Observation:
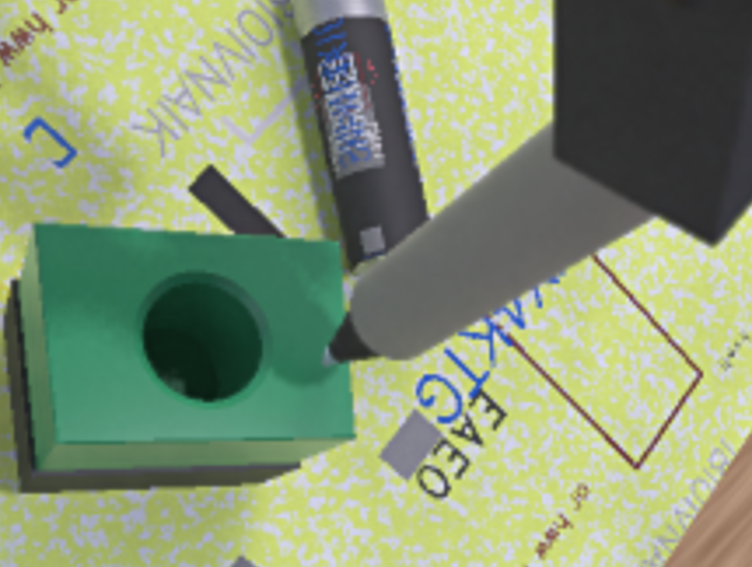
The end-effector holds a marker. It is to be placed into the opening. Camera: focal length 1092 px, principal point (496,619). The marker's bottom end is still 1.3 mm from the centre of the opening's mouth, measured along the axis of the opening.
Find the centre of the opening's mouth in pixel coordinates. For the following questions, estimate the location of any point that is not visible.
(205,340)

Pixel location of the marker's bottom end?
(325,361)

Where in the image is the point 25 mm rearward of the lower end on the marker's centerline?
(386,318)

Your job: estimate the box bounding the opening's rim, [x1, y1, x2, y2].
[143, 280, 264, 400]

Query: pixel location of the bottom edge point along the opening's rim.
(205,400)

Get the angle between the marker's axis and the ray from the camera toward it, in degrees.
27

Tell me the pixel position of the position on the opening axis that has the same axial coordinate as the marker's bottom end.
(207,338)

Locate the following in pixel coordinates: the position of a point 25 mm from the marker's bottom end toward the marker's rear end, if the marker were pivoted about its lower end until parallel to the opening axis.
(377,327)

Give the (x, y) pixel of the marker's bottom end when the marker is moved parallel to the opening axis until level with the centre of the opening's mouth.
(322,362)

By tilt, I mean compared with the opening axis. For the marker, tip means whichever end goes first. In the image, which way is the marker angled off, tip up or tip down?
Tip down

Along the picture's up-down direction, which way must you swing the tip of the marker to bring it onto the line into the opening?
Upward

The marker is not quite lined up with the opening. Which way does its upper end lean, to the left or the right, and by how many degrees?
To the right, 3°

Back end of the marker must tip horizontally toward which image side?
Left
